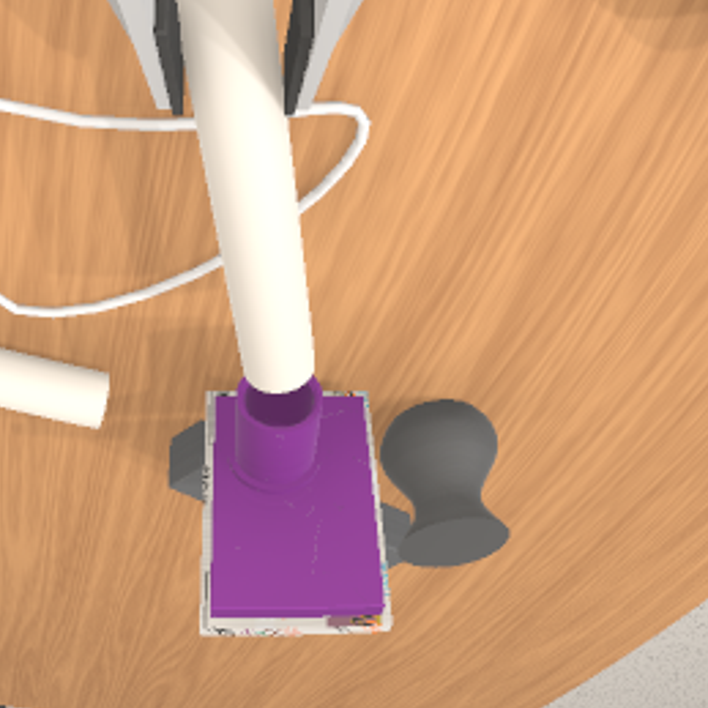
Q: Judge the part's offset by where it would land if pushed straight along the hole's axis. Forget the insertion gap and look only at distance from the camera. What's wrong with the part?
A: Too close to the camera.

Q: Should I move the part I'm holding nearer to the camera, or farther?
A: I should move it farther.

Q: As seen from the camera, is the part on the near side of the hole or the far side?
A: near

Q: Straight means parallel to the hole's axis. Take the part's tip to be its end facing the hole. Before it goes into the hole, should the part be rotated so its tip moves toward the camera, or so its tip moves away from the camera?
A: It should be rotated so its tip moves away from the camera.

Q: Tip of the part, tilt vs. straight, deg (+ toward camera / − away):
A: 3°

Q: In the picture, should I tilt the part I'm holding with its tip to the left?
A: Yes
